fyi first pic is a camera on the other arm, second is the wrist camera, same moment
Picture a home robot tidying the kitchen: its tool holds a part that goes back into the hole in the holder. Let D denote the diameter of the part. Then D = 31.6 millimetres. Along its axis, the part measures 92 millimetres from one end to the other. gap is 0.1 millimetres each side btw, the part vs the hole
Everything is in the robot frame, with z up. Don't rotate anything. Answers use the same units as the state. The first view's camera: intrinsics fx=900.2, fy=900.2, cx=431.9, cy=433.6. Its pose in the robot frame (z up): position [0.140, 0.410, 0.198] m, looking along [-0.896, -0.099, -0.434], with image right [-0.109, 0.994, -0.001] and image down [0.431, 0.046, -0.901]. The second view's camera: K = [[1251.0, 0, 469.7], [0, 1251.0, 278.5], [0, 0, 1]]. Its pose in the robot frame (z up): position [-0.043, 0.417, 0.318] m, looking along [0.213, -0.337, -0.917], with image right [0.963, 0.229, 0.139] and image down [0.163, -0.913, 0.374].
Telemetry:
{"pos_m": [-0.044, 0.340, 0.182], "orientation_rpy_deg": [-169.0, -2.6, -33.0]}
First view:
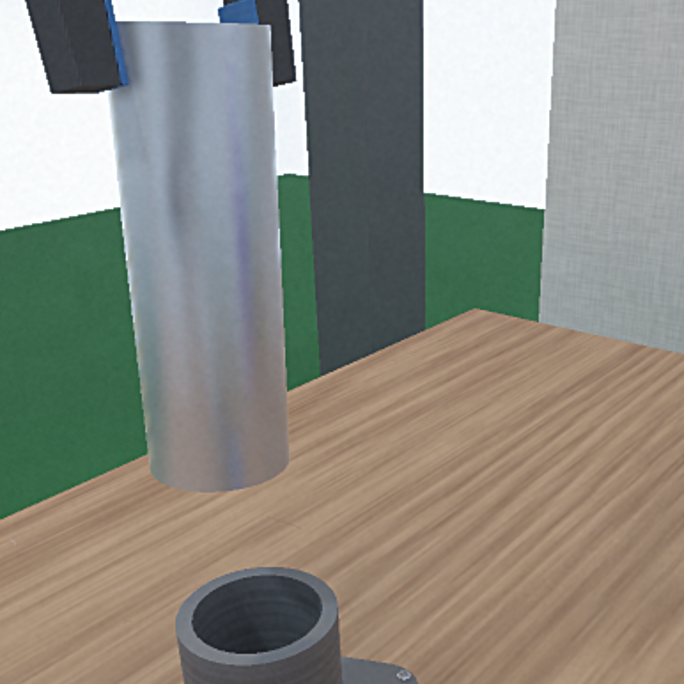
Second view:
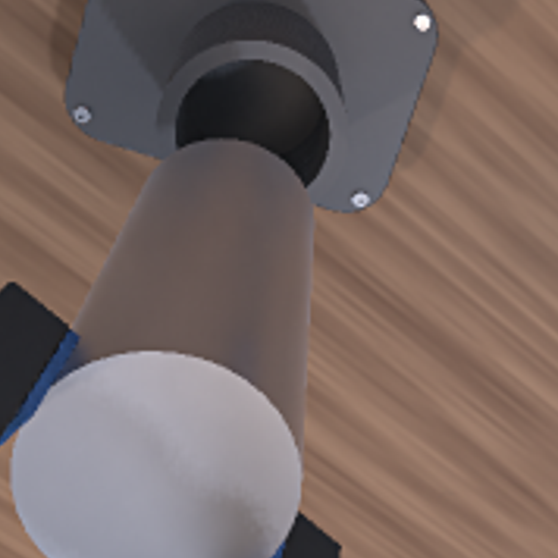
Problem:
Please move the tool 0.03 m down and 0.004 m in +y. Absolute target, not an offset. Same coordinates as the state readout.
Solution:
[-0.044, 0.344, 0.152]
